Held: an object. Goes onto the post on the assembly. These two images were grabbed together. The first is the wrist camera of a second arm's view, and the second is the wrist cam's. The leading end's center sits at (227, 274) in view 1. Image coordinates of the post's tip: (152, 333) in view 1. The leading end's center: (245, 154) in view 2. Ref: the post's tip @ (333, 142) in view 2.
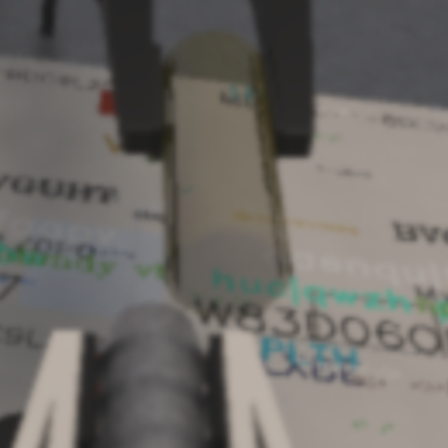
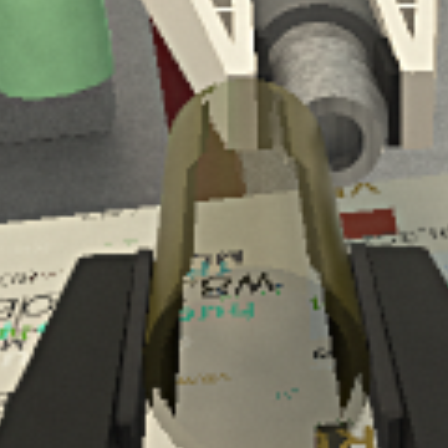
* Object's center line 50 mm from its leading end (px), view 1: (212, 83)
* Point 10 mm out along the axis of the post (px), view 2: (339, 170)
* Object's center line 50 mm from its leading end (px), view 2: (255, 356)
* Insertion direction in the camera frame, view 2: [0.07, -0.18, 0.98]
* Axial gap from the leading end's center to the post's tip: 9.8 mm
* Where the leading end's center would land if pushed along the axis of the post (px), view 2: (244, 127)
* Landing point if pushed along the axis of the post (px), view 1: (231, 323)
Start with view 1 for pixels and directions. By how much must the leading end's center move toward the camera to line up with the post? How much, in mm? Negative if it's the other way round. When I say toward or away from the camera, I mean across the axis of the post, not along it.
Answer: -1.5
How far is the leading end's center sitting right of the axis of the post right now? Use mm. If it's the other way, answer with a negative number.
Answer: +10.7
